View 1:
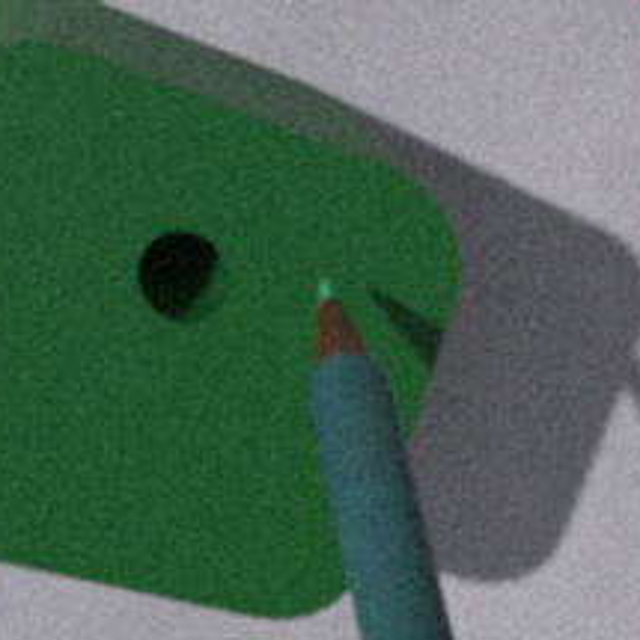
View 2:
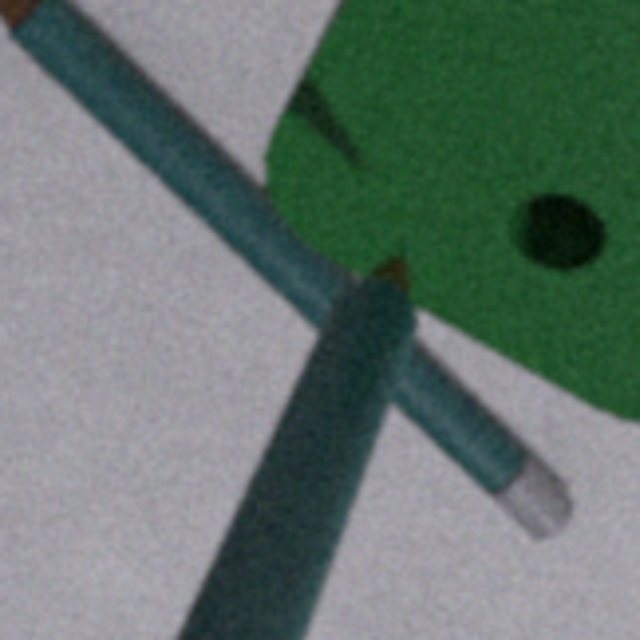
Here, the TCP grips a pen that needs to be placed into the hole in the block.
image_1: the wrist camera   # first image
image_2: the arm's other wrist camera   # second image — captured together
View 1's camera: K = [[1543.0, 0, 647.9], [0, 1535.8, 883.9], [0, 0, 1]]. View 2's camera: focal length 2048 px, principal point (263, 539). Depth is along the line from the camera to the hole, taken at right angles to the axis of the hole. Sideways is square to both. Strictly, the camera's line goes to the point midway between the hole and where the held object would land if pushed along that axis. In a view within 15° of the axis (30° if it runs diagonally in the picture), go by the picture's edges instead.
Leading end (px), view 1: (325, 281)
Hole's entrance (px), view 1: (184, 277)
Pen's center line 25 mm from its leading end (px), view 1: (358, 427)
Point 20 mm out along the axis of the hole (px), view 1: (207, 333)
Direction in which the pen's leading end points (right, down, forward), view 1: [-0.25, -0.81, 0.53]
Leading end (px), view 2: (403, 249)
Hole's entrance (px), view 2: (558, 232)
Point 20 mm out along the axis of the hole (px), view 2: (514, 360)
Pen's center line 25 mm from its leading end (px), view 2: (362, 348)
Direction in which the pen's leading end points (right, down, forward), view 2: [0.21, -0.48, 0.85]
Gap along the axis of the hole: 7.2 mm
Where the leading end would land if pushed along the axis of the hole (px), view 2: (421, 206)
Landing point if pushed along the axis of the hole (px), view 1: (313, 263)

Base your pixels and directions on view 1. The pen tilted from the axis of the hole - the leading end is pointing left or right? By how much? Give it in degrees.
Right, 10°

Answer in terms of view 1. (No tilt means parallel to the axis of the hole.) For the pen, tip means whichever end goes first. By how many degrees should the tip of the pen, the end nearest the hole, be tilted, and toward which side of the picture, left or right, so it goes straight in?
10° to the left

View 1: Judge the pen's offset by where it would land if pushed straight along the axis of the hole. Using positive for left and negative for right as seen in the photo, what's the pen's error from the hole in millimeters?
-13.7 mm

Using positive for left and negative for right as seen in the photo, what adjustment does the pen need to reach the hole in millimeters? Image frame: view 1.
+13.7 mm

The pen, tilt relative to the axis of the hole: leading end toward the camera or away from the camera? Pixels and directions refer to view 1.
Toward

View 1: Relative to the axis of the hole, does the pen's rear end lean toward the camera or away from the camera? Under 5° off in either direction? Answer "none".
Away

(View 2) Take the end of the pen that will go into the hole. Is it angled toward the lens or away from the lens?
Away from the lens

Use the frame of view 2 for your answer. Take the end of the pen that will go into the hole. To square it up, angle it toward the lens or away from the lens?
Toward the lens
